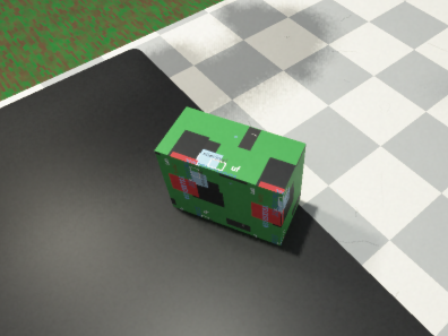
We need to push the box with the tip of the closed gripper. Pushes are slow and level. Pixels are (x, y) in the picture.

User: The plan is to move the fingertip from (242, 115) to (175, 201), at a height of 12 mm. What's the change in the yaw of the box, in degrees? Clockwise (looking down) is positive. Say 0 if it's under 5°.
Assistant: -58
